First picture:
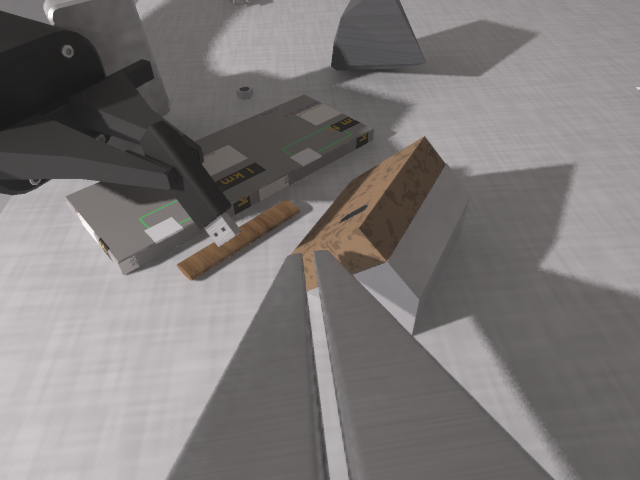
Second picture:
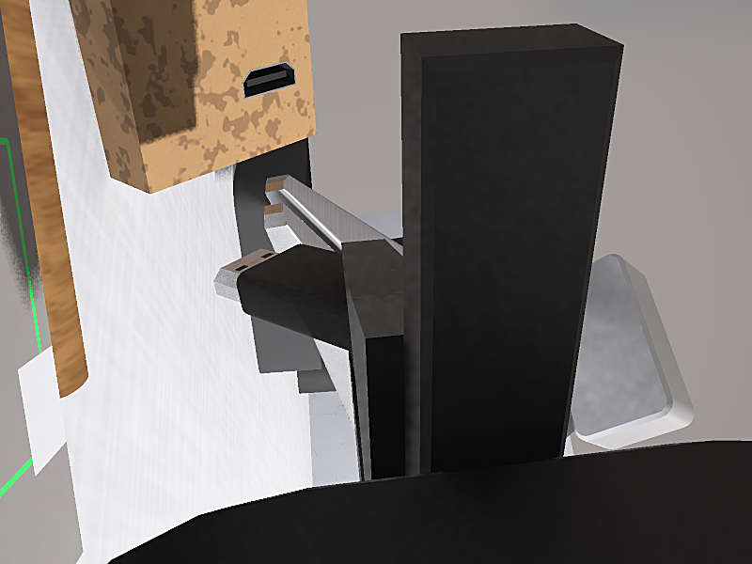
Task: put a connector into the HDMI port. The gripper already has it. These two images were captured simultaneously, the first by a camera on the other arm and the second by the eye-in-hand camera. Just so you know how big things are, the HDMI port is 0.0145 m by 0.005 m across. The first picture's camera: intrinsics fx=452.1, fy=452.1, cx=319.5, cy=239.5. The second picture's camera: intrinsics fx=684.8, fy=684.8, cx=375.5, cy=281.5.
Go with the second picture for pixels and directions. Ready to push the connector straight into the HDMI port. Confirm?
Not yet. Swing the connector's rear end 6° toward the bottom of the picture and 4° to the far side, pivoting on its tip. Shift the connector 38 mm toward the top of the picture and 12 mm to the far side. Then guide it straight in.
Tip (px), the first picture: (231, 238)
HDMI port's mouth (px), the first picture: (354, 213)
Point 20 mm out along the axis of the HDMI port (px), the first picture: (318, 171)
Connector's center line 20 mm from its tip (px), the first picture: (197, 193)
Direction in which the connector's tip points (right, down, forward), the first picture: [0.58, 0.81, 0.14]
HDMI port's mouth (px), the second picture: (269, 78)
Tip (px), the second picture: (242, 268)
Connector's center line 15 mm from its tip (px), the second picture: (295, 284)
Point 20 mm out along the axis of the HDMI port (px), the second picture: (336, 92)
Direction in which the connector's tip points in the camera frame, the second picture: [-0.74, -0.19, 0.64]
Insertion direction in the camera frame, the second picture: [-0.76, -0.31, 0.58]
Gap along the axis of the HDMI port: 22 mm
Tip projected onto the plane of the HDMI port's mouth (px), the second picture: (175, 237)
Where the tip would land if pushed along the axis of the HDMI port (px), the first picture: (271, 281)

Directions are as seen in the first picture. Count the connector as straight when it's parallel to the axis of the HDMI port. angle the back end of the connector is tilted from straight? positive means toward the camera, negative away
-5°

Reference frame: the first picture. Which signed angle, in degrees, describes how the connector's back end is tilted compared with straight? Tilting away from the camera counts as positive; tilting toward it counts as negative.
+5°
